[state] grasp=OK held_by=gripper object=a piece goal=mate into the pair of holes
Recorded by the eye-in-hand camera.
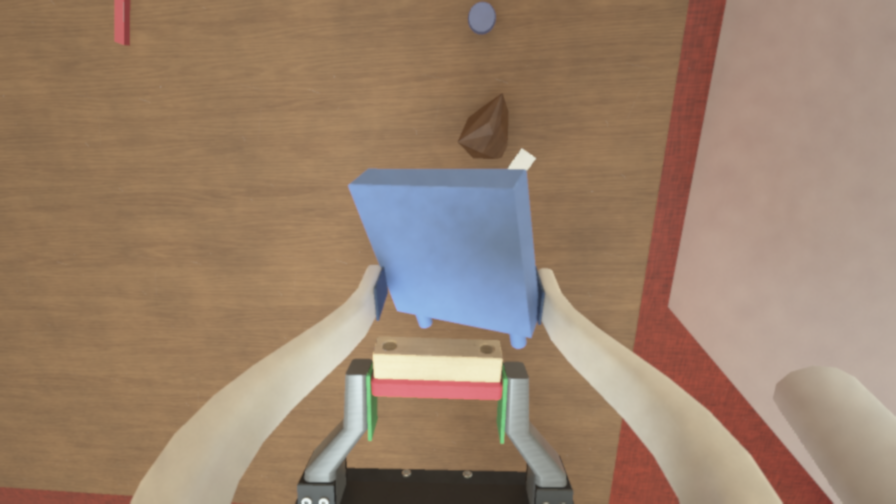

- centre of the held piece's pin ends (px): (469, 332)
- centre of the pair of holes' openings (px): (438, 346)
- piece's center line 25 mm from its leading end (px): (458, 289)
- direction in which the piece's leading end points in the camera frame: [0.20, 0.79, 0.58]
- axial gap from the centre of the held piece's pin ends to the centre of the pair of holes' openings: 10.1 mm
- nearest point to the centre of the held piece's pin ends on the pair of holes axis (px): (438, 328)

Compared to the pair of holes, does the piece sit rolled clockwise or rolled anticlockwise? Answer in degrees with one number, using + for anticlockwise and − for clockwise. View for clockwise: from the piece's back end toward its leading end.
-25

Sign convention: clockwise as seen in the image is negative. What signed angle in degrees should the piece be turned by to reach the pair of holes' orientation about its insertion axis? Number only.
25

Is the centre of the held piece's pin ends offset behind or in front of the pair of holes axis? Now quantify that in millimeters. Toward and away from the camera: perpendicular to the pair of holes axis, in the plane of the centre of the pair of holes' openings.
2.3 mm in front

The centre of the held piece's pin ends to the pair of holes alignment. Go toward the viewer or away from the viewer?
away

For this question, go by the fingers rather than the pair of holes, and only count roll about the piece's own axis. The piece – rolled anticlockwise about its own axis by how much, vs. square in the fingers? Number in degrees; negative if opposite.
-23

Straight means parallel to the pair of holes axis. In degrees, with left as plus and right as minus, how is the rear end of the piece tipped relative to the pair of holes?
+13°

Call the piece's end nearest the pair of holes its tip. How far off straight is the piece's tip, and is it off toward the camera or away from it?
12°, away from the camera
